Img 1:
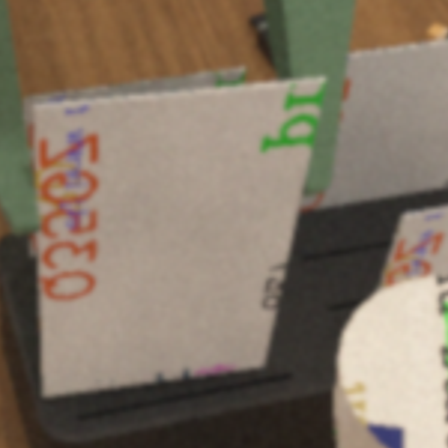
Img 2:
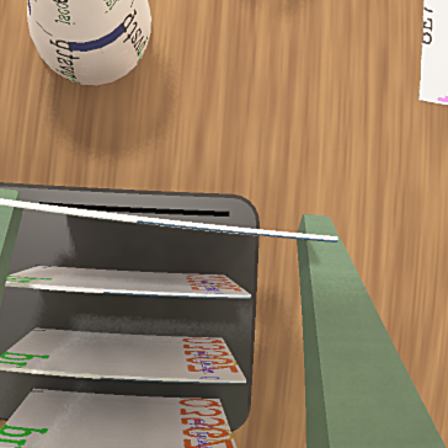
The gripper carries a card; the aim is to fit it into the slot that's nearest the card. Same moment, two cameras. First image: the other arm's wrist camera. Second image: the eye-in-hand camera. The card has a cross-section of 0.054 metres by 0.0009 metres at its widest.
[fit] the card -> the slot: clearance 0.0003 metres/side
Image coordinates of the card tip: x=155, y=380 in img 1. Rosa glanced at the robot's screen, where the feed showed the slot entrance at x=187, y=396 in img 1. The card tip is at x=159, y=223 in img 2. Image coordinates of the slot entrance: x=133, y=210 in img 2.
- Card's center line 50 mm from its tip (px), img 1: x=169, y=233
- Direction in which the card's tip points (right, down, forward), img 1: [-0.06, 0.61, 0.79]
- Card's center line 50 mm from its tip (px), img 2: x=159, y=223
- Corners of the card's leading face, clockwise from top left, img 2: x=68, y=211, x=251, y=231, x=250, y=235, x=68, y=214
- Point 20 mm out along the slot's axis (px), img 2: x=130, y=208
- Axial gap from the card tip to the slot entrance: 4 mm
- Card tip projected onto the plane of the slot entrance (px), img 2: x=159, y=223
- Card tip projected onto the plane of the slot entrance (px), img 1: x=154, y=390
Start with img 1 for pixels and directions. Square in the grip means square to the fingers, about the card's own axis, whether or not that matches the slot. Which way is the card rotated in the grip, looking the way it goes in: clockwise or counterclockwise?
clockwise
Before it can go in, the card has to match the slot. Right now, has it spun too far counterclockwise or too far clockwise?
clockwise
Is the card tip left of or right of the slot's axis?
Left
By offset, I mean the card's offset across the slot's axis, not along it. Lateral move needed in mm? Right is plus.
8 mm
